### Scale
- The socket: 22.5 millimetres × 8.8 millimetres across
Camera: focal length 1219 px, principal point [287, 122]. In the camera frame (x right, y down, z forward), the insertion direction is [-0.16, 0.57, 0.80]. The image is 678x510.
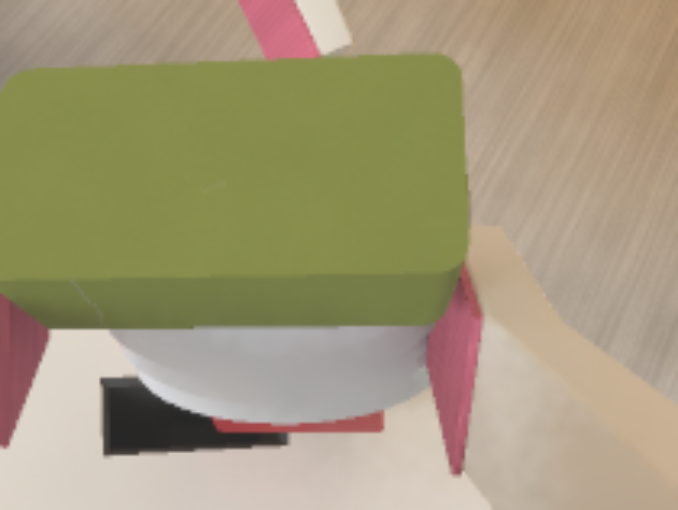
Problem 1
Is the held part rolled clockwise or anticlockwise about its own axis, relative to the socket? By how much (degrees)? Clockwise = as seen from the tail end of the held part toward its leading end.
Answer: 9 degrees clockwise
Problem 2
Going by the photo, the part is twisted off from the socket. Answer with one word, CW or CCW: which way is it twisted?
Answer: CW
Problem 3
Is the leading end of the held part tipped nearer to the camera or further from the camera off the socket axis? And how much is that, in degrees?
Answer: 8 degrees further
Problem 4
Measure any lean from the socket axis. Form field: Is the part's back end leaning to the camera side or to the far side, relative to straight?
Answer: The back end leans 8° to the camera side.
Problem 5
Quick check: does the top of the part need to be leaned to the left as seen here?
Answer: No.
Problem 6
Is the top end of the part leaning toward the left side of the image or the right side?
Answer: Left side
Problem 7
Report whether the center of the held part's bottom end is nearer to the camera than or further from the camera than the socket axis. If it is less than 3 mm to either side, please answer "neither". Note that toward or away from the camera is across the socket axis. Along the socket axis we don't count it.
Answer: Further
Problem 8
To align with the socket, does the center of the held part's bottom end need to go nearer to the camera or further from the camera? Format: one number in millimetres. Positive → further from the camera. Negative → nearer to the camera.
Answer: -4.8
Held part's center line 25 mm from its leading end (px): [277, 330]
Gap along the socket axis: 3.3 mm
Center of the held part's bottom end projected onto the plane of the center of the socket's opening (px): [298, 413]
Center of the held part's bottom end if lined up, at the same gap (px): [197, 402]
